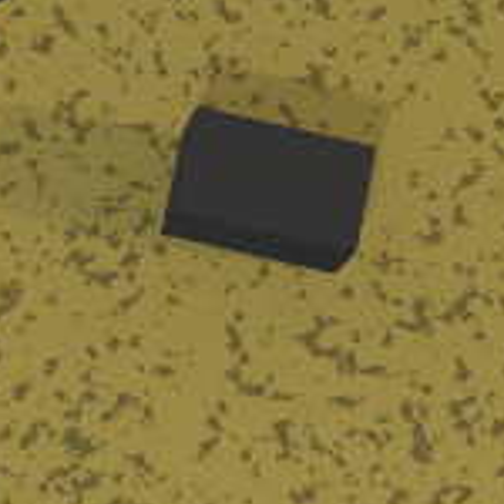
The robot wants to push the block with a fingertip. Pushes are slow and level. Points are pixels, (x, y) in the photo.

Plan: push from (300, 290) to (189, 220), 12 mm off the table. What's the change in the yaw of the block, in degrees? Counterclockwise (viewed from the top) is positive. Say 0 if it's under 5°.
-11
